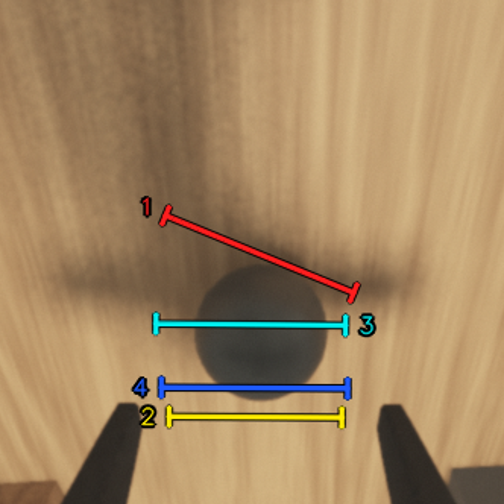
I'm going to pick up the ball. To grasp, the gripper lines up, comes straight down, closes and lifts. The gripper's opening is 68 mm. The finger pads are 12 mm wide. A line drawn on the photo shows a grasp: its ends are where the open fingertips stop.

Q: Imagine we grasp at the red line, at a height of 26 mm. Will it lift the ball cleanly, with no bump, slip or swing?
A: No.
